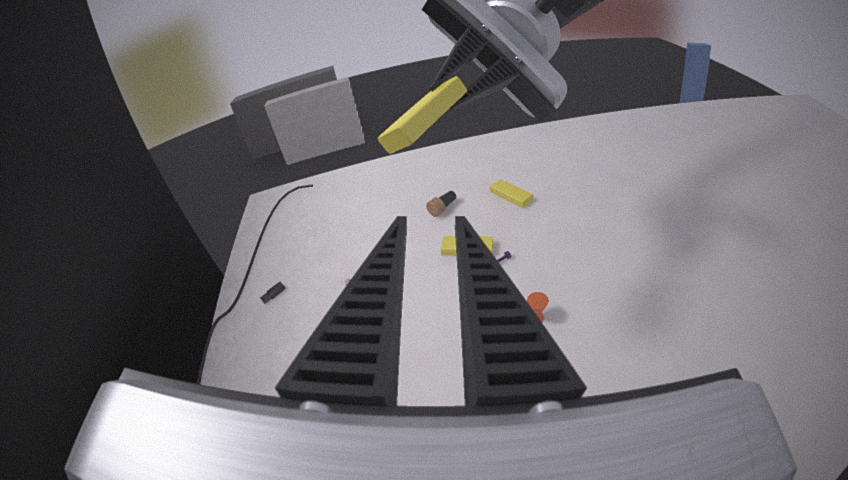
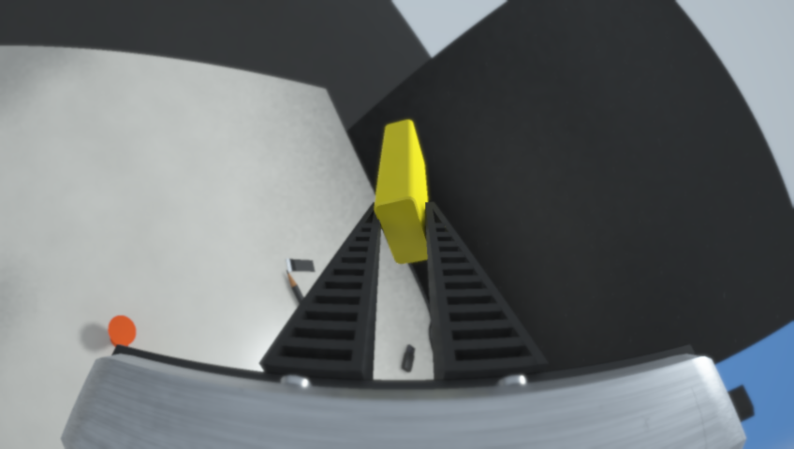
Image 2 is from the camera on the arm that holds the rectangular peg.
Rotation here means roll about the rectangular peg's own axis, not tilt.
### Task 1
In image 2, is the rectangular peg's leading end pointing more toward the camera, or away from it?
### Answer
away

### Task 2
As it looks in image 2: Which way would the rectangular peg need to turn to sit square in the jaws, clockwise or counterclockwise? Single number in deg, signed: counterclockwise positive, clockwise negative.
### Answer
-15

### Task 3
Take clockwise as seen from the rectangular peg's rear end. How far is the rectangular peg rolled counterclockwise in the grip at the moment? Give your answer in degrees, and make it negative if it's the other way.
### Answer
15

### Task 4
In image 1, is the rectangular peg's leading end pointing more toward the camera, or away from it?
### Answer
toward
